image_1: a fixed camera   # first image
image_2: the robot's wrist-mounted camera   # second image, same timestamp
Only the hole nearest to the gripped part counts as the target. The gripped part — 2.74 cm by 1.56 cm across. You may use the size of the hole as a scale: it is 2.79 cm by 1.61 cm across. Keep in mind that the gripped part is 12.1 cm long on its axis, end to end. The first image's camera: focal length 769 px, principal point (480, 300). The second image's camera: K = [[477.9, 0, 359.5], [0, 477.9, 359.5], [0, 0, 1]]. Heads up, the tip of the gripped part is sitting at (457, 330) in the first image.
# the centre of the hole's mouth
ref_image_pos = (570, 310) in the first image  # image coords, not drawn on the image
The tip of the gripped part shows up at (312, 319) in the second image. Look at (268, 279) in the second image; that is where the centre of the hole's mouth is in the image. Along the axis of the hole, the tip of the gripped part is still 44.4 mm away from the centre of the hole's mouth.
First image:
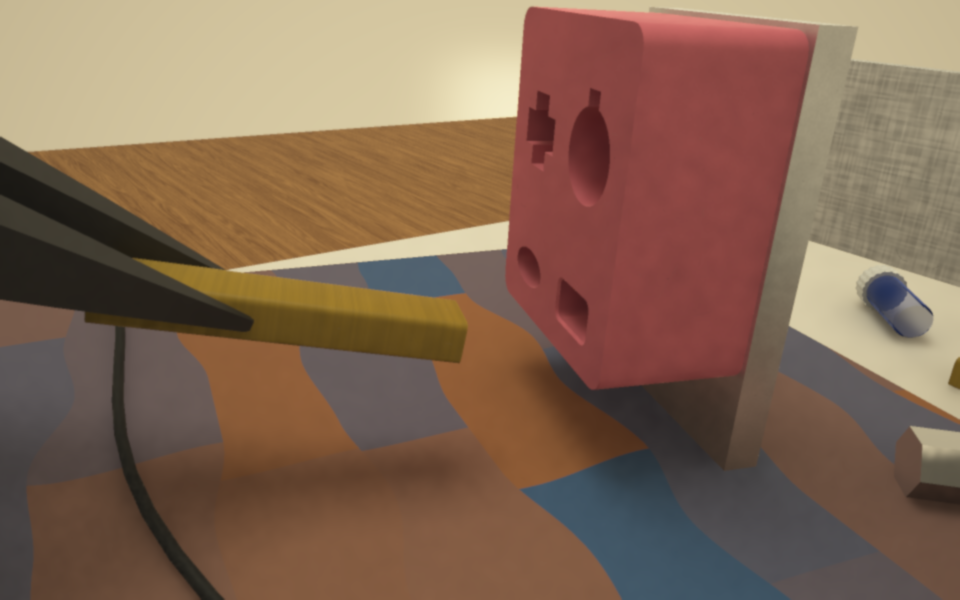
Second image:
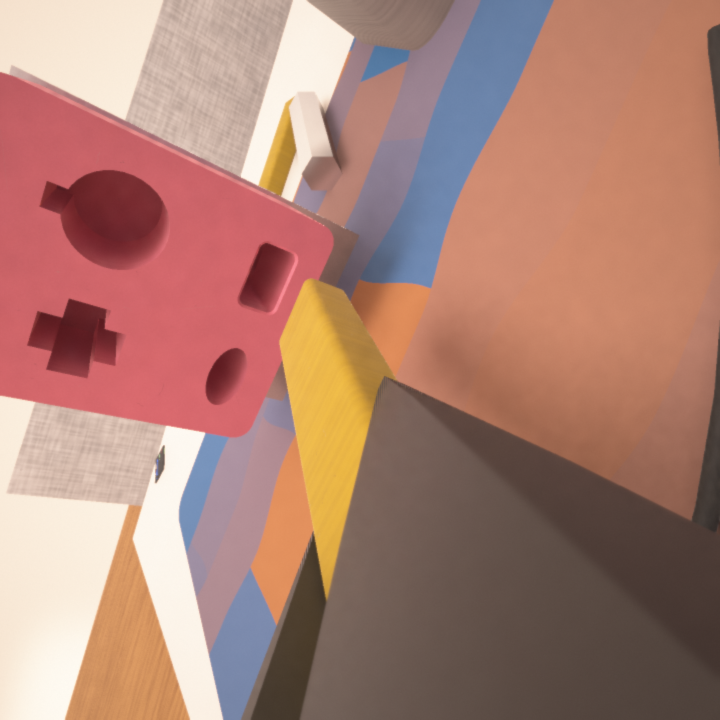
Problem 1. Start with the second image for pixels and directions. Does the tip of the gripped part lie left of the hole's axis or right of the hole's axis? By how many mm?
right, 4.5 mm

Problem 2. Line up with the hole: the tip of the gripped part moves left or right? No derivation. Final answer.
left

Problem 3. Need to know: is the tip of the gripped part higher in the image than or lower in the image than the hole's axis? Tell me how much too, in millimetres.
lower, 1.9 mm

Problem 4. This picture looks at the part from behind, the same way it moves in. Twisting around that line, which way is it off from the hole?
Counterclockwise.

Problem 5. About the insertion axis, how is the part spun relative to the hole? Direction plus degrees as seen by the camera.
CCW 3°
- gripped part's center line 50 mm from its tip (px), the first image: (318, 314)
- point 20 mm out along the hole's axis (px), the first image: (521, 313)
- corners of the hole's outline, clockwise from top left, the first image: (559, 277), (588, 305), (583, 345), (555, 315)
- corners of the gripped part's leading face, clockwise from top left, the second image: (306, 276), (348, 292), (317, 359), (276, 346)
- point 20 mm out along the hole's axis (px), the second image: (280, 294)
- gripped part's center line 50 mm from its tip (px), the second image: (338, 391)
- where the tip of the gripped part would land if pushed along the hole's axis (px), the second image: (279, 282)
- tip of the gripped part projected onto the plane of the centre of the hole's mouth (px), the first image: (570, 322)

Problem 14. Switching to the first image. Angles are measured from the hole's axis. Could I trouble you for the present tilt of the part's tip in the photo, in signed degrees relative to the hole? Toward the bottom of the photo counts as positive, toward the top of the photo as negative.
+11°

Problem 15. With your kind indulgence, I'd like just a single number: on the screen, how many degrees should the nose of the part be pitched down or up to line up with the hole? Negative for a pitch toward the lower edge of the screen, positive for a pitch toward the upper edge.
+11°
